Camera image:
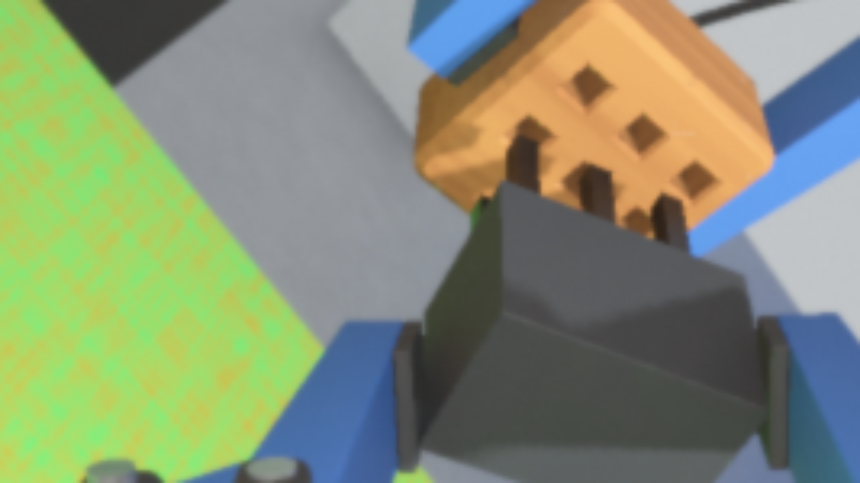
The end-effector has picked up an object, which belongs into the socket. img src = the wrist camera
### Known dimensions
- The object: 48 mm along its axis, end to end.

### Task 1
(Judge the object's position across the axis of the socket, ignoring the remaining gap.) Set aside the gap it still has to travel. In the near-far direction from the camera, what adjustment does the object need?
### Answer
Move it nearer the camera.
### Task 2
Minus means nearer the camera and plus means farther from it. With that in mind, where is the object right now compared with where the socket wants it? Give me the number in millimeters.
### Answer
+2.4 mm
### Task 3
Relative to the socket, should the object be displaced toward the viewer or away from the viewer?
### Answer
Toward the viewer
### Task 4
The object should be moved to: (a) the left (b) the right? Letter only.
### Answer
b
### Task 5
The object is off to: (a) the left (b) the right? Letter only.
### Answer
a
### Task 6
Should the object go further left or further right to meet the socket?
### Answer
right
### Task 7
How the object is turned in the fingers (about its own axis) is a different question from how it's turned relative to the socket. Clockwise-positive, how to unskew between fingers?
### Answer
-28.6°
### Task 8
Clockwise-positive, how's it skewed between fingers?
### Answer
+28.6°
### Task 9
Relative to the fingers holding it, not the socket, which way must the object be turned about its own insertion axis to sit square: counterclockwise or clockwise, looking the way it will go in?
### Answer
Counterclockwise
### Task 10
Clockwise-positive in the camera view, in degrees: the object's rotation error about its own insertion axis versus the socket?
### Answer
-18.9°
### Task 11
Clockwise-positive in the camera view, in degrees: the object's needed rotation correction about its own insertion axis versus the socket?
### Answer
18.9°
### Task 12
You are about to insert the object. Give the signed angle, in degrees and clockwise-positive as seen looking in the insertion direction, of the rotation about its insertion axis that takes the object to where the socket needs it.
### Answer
+18.9°
